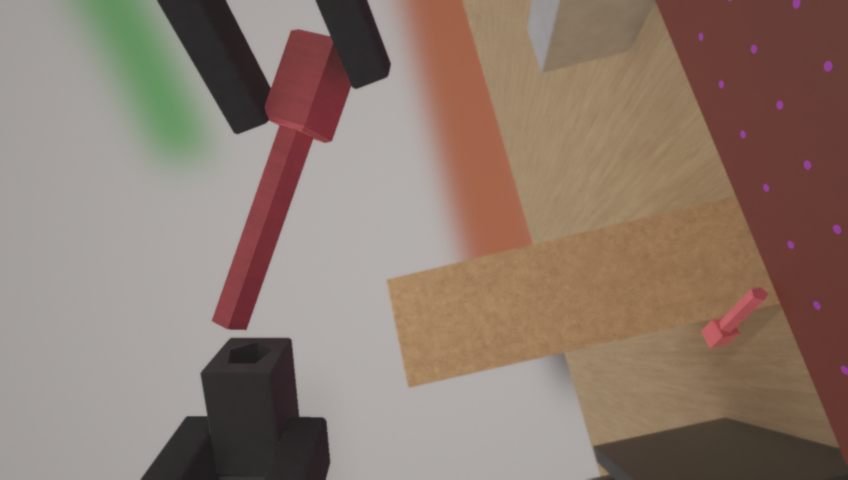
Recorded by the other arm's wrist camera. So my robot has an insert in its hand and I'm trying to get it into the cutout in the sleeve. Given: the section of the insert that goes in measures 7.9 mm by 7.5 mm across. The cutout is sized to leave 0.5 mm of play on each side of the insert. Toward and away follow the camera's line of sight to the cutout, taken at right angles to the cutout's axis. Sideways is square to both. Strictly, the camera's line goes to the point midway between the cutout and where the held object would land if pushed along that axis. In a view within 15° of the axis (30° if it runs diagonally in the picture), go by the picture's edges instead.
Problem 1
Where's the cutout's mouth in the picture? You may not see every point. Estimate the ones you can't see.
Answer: (248, 353)
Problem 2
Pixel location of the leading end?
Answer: (229, 324)
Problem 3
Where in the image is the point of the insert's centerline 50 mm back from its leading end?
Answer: (301, 119)
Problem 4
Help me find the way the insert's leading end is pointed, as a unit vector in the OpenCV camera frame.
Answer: [-0.34, 0.94, 0.03]
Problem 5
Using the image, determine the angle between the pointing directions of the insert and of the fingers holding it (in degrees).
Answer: 49°
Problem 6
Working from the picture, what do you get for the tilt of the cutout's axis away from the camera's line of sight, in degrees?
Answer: 62°
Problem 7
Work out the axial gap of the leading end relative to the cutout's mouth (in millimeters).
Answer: 1.6 mm
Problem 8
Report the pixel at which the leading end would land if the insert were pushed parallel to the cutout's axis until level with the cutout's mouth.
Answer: (230, 330)
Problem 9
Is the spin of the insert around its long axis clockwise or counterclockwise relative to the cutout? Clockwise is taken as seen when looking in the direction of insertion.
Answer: clockwise
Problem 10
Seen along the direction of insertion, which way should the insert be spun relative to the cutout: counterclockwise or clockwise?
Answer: It should be spun counterclockwise.
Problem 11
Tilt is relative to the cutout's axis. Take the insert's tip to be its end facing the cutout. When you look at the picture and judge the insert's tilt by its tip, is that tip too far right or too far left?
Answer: The tip is too far left.
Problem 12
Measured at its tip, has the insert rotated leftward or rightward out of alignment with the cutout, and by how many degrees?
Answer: Leftward, 24°
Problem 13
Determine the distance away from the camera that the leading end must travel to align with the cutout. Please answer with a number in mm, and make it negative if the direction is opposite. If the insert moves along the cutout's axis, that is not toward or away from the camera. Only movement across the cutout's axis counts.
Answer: -12.8
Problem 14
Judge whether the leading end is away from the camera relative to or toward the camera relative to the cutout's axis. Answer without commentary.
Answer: away
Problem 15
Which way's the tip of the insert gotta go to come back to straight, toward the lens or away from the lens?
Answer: Away
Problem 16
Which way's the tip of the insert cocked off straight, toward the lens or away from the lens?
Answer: Toward
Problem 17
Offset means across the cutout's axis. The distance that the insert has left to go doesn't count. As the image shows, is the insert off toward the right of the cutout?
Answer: No
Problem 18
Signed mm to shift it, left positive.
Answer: -3.0 mm
